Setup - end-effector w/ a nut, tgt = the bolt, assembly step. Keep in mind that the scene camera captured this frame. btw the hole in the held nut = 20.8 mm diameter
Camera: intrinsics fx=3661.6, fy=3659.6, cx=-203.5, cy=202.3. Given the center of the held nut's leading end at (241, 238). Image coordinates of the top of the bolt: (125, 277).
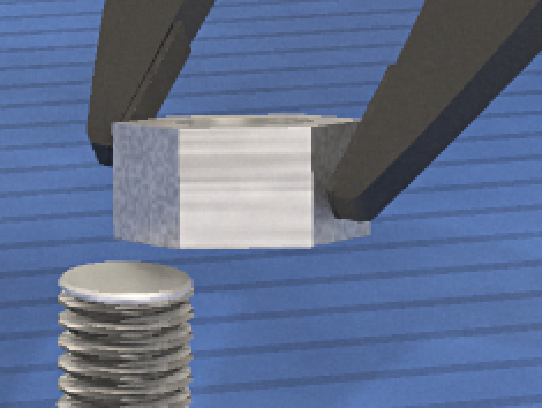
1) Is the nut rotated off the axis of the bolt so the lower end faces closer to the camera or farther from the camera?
Closer
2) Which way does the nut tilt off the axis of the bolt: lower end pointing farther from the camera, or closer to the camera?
Closer
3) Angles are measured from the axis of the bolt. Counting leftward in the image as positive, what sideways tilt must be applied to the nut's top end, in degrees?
-1.6°
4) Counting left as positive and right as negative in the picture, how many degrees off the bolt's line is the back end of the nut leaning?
1.6°
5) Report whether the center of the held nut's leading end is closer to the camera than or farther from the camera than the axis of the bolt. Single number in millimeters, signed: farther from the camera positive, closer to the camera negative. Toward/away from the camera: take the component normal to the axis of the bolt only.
8.7
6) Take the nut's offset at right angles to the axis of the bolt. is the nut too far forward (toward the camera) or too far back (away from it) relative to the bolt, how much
too far back, 8.7 mm
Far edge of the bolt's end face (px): (127, 261)
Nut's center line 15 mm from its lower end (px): (240, 135)
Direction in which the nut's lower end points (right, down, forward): [0.02, 1.00, 0.08]
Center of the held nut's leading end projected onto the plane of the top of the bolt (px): (241, 264)
